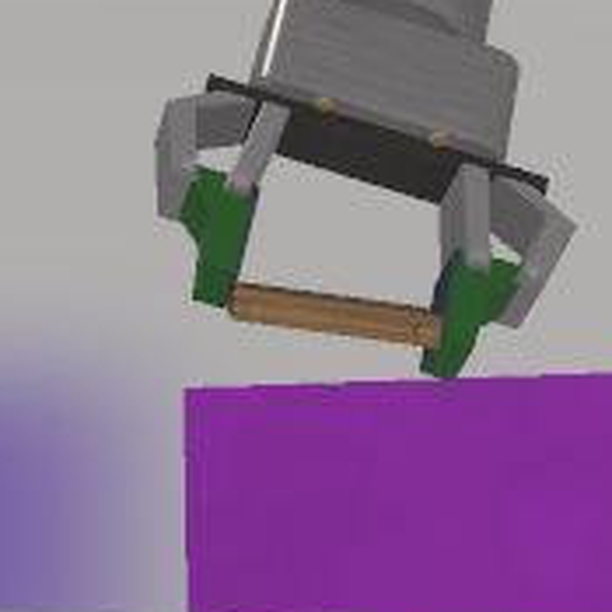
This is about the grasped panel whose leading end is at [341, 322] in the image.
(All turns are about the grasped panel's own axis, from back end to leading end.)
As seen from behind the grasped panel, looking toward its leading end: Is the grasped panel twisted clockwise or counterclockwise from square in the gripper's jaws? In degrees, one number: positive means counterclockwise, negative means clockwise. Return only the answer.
-10
